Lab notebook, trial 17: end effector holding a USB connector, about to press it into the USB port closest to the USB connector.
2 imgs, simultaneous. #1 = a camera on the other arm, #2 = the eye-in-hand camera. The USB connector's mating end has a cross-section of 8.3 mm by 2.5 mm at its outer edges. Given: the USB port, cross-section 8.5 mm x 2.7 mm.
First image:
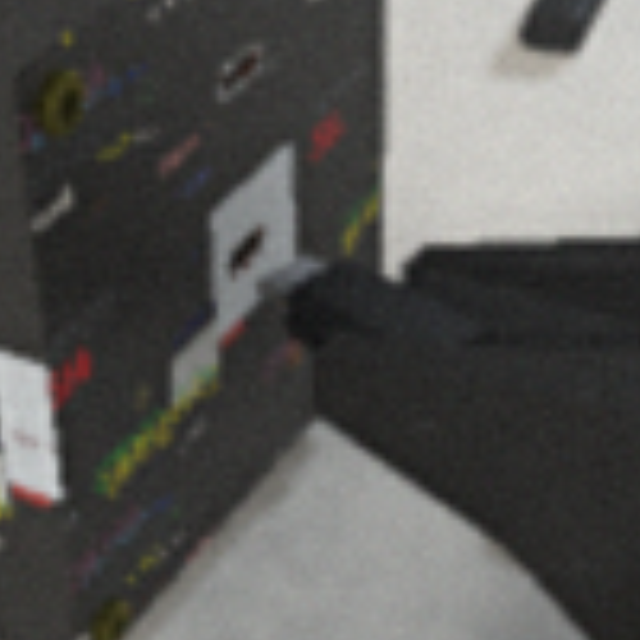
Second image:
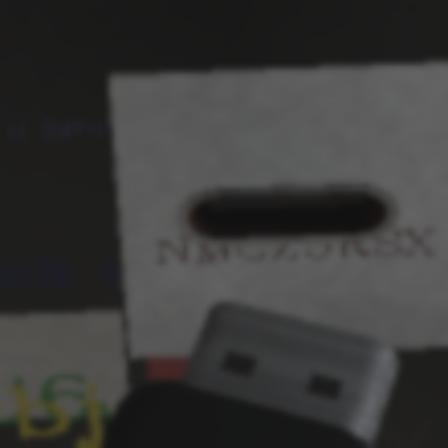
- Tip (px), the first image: (280, 275)
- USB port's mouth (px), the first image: (246, 249)
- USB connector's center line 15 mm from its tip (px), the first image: (369, 324)
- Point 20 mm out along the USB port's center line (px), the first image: (400, 293)
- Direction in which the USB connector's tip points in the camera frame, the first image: [-0.61, -0.40, 0.68]
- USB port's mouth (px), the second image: (287, 215)
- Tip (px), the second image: (303, 336)
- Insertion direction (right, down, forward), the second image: [0.00, -0.57, 0.82]
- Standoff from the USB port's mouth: 4.2 mm
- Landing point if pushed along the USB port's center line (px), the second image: (298, 256)
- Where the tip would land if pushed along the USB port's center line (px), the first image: (248, 266)
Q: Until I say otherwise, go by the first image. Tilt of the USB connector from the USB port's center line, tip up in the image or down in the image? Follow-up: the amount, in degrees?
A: Up, 9°
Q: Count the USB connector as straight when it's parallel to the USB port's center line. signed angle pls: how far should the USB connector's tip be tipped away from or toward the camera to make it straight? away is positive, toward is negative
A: -17°
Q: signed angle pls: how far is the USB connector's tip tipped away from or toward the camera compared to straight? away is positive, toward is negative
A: +17°
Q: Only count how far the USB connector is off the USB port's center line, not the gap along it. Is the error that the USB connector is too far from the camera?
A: Yes
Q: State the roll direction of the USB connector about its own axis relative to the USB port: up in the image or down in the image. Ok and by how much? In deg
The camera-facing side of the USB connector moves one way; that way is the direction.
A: Up, 2°
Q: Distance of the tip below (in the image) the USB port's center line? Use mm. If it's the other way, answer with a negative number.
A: 1.8
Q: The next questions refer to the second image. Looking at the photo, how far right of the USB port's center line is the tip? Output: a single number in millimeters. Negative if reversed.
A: 0.4
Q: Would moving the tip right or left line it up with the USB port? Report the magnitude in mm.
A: Left, 0.4 mm
